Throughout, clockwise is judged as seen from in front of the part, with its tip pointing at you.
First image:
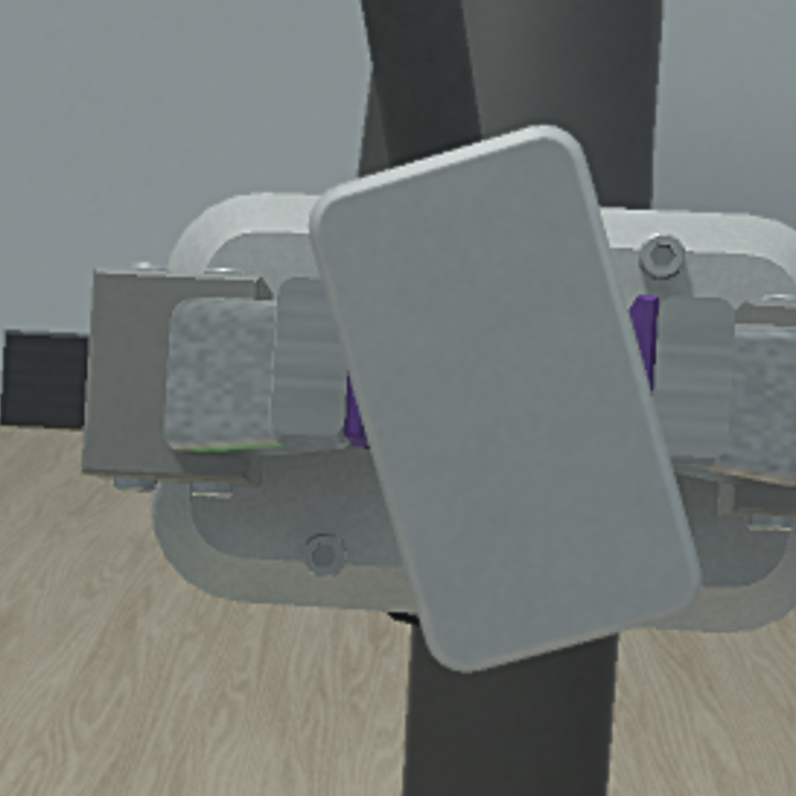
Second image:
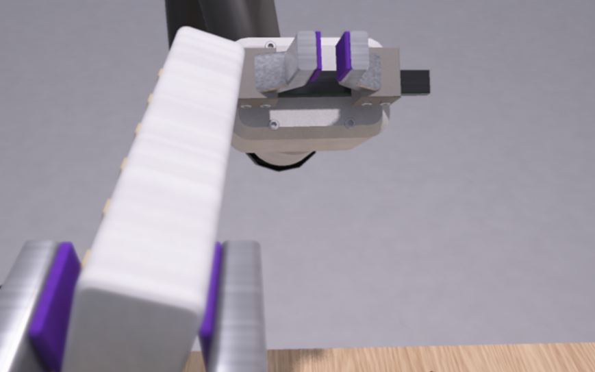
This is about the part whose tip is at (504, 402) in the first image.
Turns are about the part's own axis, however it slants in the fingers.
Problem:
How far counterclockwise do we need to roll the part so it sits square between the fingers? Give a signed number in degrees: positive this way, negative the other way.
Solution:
-19.3
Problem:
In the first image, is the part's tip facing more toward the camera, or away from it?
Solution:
toward
